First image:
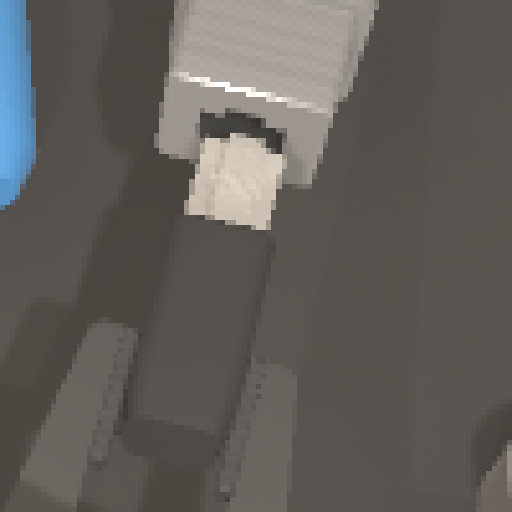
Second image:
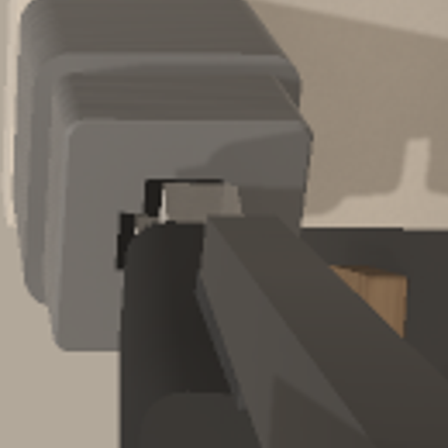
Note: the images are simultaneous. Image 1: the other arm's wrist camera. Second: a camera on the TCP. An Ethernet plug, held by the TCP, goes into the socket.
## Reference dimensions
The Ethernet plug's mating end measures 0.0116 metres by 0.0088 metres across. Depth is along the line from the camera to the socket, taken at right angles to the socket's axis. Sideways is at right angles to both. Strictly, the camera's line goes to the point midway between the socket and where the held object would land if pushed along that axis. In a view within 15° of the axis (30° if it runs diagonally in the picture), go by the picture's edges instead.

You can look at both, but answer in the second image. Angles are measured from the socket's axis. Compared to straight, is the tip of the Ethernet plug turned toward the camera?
No
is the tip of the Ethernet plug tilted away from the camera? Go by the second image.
yes
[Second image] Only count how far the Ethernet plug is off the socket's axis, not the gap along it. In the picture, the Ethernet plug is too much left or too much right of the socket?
Too much right
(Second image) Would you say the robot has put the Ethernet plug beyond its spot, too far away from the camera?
No
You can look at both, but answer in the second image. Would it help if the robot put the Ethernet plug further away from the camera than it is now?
Yes
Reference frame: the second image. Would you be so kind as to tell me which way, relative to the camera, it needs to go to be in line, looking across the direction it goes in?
Away from the camera
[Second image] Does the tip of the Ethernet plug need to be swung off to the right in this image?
No.
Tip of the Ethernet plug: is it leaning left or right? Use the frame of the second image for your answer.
Right.
